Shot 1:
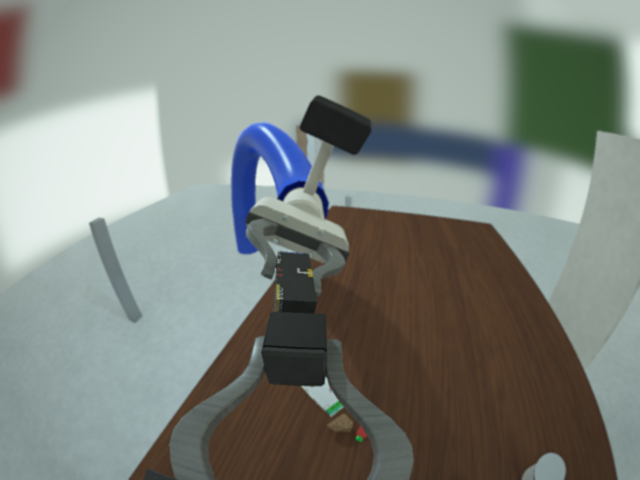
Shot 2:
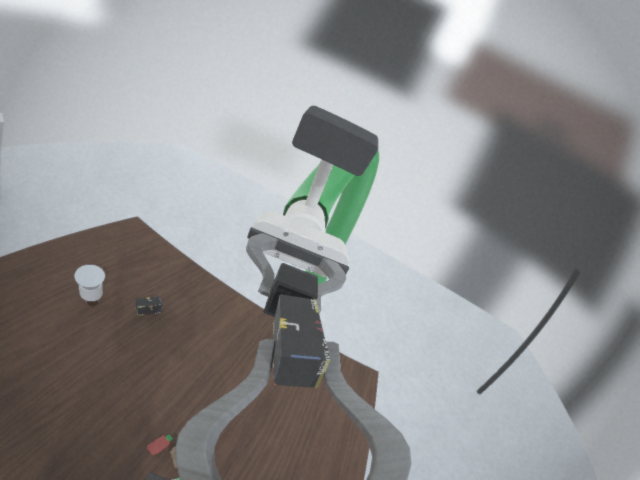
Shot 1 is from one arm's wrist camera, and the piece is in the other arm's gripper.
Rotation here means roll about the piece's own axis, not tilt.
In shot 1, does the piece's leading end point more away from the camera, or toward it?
toward
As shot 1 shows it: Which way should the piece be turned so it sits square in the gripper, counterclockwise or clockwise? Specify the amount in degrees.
clockwise, 14 deg
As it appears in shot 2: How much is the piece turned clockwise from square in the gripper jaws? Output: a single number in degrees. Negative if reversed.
14
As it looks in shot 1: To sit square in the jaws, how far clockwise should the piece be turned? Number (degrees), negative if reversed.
14
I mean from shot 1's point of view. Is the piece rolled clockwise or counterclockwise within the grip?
counterclockwise
